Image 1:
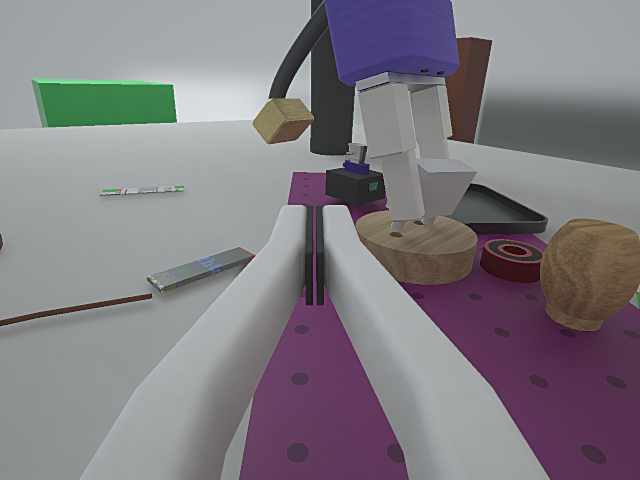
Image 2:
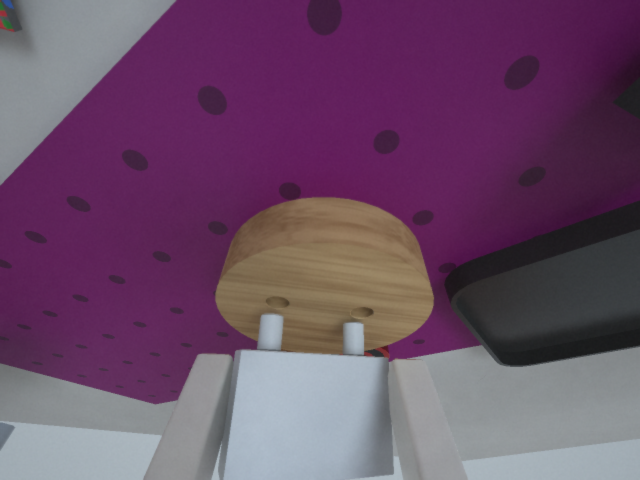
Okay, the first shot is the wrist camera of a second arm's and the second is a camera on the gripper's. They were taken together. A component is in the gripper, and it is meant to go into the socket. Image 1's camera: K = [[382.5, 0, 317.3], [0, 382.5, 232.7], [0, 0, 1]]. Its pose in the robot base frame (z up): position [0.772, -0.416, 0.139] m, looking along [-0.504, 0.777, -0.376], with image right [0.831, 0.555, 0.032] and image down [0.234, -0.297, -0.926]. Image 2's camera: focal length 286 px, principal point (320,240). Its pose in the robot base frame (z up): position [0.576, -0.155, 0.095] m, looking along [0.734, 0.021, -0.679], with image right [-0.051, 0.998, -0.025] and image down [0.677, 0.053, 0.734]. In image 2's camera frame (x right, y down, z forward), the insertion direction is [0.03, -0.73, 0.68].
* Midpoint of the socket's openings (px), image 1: (408,228)
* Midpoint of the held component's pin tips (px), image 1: (411,225)
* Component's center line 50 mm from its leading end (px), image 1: (444,166)
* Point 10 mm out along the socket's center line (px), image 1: (410,216)
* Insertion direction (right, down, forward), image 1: [-0.03, 0.93, 0.38]
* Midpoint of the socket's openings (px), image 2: (320,308)
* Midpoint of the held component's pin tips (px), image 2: (314,319)
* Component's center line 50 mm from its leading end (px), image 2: (307,468)
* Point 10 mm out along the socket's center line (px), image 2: (319,331)
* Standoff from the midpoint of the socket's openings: 4 mm
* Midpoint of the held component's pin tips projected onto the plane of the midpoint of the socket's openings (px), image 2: (315,311)
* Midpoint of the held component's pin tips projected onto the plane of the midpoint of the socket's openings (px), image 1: (411,230)
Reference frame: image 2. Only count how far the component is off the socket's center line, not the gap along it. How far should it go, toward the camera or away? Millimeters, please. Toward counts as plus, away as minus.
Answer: +3 mm
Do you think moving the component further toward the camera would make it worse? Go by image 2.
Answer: No
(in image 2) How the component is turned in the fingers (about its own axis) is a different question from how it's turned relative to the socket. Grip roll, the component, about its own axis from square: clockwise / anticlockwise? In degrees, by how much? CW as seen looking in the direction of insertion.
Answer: Clockwise, 20°
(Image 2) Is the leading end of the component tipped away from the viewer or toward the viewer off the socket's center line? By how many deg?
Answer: Toward, 20°
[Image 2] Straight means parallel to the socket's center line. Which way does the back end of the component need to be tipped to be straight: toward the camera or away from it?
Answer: The back end needs to be tipped toward the camera.
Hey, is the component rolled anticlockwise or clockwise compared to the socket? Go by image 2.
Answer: Clockwise
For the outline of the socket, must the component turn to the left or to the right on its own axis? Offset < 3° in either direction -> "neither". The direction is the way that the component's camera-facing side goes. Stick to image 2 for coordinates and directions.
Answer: Left
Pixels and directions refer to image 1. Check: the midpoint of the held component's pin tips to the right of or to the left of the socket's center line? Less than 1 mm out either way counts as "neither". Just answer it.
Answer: Right
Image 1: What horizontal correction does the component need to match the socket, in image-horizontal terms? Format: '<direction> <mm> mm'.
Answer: left 2 mm
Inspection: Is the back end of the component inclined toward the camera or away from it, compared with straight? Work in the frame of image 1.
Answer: The back end is inclined 7° toward the camera.
